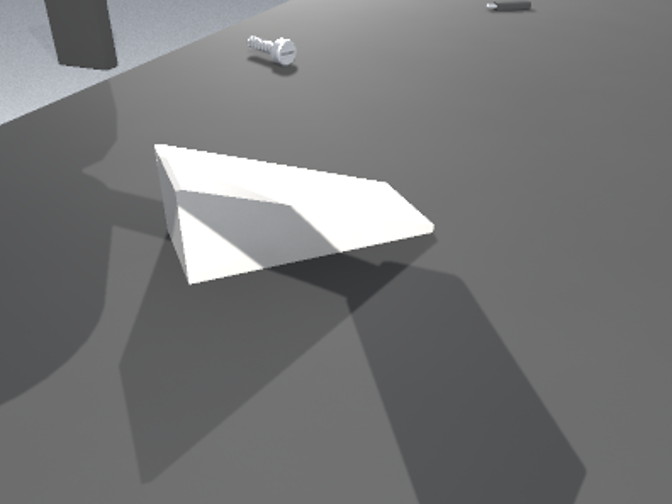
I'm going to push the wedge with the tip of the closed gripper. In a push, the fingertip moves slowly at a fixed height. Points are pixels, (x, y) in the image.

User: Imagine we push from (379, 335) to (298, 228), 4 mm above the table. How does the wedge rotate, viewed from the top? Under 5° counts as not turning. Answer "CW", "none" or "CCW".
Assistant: CCW
